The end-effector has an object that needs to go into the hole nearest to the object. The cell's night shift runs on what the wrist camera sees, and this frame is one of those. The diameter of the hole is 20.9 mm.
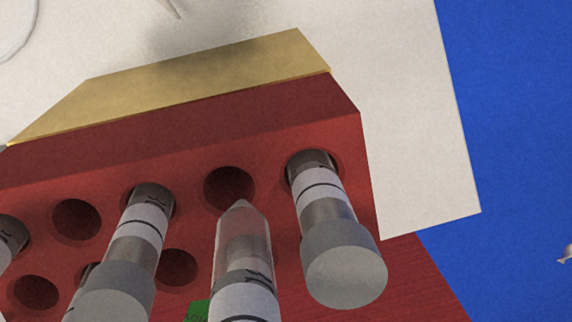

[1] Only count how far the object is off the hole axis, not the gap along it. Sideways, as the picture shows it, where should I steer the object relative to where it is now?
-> Further left
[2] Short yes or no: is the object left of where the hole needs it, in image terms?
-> No
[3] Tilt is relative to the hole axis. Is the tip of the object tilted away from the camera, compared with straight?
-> Yes
